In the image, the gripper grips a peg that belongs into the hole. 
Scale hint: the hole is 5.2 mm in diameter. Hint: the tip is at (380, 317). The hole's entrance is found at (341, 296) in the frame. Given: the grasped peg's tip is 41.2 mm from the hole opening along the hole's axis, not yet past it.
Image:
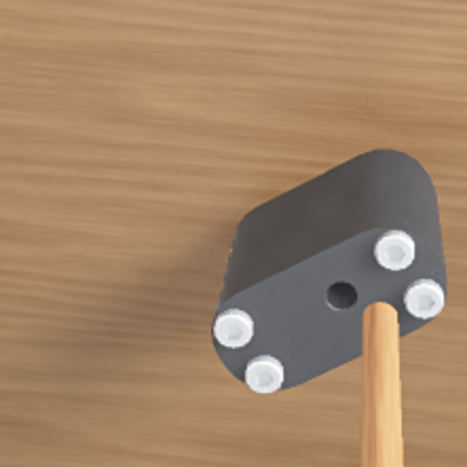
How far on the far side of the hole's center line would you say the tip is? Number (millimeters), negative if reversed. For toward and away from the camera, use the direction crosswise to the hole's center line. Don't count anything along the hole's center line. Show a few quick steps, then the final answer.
Tip at (380, 317), hole at (341, 296)
Gap along the axis ≈ 41.2 mm
Pushed straight in, it lands at (378, 177)
Its miss has a component of 119.8 px toward the camera
Scale that way ≈ 5.43 px/mm
Offset = 119.8 / 5.43 = 22.1 mm
Answer: -22.1

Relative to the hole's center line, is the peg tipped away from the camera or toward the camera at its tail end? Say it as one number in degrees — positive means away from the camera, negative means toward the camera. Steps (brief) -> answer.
If it were straight, the peg would be seen about 32° from end-on
It's seen about 32° from end-on
Its tail end leans 32 - 32 = 0°
Answer: 0

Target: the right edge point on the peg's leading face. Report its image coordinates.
(397, 318)

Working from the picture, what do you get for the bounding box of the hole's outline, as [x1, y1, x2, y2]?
[326, 282, 356, 309]

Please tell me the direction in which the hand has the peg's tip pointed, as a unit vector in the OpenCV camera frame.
[0.02, -0.28, 0.96]

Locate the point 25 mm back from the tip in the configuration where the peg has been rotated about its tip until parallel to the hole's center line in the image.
(381, 449)
